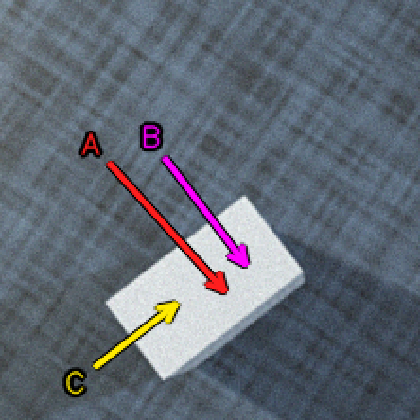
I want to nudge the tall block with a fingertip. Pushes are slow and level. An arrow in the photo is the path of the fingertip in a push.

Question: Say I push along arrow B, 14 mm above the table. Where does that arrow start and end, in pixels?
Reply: From (165, 158) to (245, 263)

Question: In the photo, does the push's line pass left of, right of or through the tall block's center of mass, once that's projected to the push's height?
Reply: Right of it

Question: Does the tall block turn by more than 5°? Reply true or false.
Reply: true
